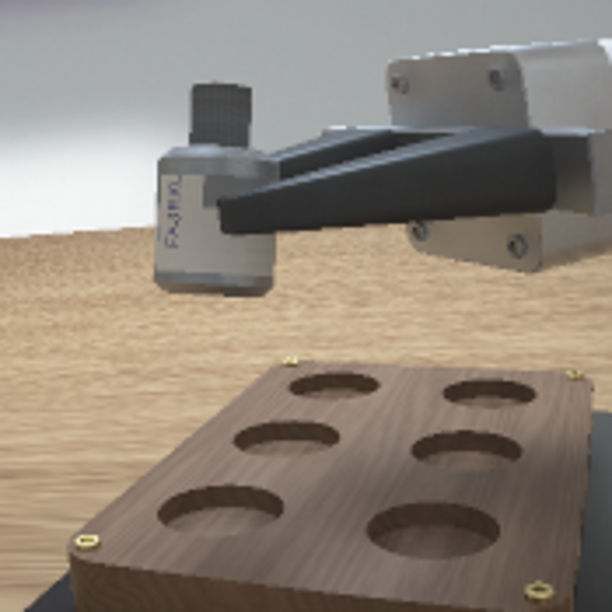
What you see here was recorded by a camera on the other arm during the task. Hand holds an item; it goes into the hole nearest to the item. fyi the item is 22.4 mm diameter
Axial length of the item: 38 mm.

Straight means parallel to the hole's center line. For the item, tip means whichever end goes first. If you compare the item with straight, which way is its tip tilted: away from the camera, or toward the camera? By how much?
Toward the camera, 10.0 degrees
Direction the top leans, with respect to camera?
Away from the camera.
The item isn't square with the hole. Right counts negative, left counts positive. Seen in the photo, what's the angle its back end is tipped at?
-7.2°
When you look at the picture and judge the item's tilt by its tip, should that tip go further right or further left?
The tip should go further right.
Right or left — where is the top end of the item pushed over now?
It is pushed over to the right.
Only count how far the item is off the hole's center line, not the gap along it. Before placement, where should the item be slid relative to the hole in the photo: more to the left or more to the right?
It should be slid more to the left.
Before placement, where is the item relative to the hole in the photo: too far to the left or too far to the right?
It's too far to the right.
